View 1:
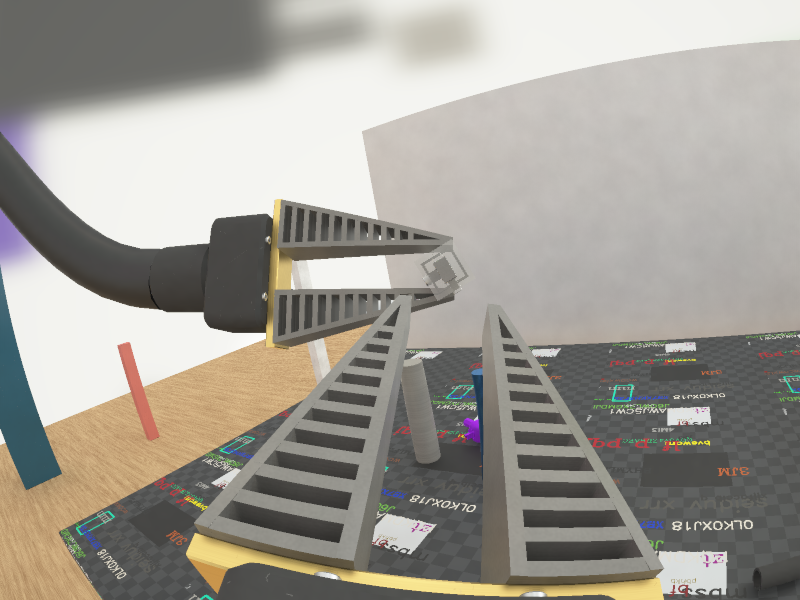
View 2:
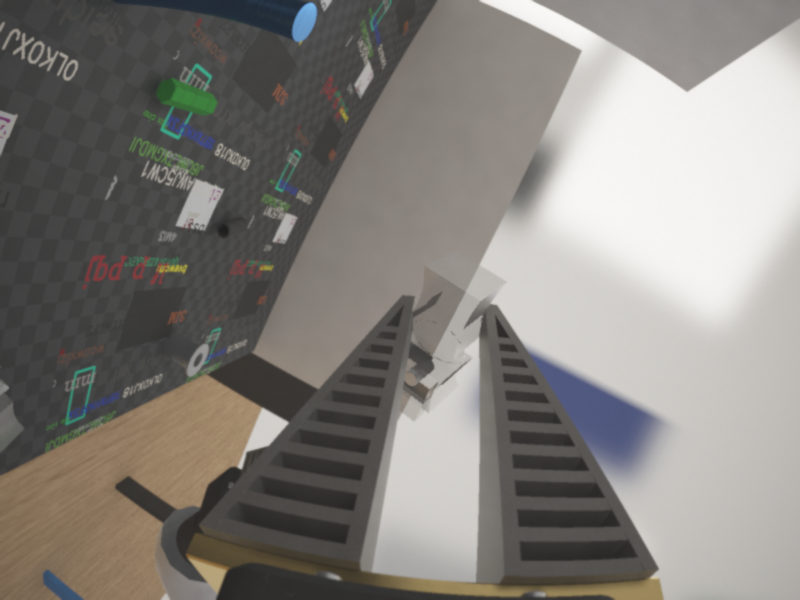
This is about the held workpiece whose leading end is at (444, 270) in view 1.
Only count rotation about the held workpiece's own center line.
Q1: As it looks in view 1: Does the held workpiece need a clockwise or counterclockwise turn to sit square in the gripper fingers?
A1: clockwise
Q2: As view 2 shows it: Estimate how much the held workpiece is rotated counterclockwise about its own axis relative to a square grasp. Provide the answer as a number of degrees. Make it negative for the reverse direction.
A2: -29.9
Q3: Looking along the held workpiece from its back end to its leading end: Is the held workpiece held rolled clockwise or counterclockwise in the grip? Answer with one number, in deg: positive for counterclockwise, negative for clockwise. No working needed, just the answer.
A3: -29.9
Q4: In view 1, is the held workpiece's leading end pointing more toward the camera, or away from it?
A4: toward
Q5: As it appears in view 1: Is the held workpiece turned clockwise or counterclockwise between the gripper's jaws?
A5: counterclockwise
